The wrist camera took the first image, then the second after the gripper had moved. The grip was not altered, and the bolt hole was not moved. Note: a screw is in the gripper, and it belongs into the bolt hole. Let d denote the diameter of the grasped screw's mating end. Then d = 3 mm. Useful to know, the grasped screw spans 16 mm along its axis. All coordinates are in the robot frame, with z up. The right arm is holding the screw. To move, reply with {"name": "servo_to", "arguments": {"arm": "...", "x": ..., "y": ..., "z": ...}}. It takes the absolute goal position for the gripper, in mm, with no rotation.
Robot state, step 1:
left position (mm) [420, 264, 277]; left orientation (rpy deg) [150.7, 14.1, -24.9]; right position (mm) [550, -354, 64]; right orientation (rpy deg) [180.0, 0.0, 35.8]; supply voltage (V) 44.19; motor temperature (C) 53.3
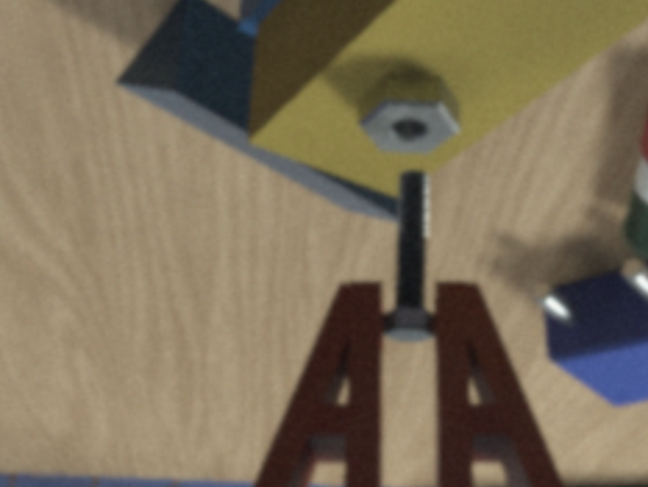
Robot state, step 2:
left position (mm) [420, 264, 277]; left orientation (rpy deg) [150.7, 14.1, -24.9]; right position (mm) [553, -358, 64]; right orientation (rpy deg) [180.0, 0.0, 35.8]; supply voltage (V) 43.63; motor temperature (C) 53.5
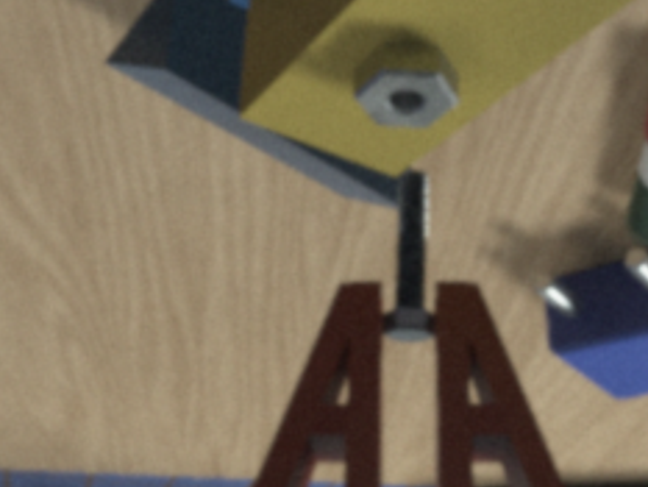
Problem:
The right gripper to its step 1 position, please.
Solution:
{"name": "servo_to", "arguments": {"arm": "right", "x": 550, "y": -354, "z": 64}}
